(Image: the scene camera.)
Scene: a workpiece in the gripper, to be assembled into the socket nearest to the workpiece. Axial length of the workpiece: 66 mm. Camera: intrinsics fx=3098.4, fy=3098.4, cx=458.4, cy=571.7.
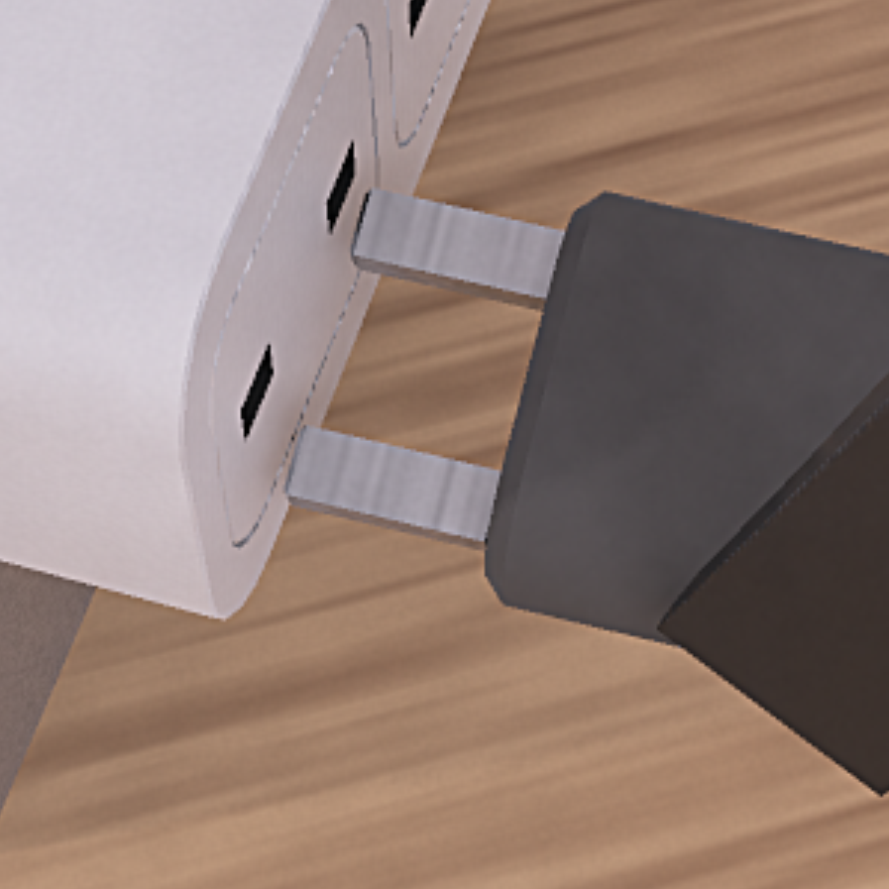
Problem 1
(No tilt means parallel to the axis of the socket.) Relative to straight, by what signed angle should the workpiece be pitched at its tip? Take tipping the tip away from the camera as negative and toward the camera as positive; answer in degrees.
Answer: -3°
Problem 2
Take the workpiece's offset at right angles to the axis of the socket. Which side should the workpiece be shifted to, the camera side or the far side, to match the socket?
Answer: The camera side, 5.1 mm.
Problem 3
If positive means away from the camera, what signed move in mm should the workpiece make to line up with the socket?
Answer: -5.1 mm
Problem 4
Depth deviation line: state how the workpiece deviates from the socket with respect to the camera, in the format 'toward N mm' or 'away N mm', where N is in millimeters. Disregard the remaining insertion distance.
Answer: away 5.1 mm
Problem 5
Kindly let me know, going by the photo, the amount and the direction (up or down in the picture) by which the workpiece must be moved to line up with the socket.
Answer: Up, 4.2 mm
